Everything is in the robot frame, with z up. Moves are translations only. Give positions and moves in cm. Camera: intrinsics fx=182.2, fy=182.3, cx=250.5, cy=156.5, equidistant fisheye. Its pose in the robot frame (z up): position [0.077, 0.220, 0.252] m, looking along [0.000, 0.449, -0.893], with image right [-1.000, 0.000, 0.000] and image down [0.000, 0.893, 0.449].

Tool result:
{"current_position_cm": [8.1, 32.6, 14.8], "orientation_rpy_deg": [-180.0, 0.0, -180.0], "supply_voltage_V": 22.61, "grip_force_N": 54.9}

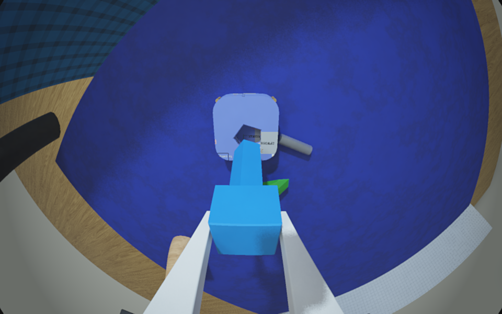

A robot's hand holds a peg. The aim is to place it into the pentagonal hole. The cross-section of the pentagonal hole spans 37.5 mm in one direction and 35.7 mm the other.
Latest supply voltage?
22.61 V

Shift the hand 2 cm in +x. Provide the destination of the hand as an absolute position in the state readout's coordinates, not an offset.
[10.1, 32.6, 14.8]
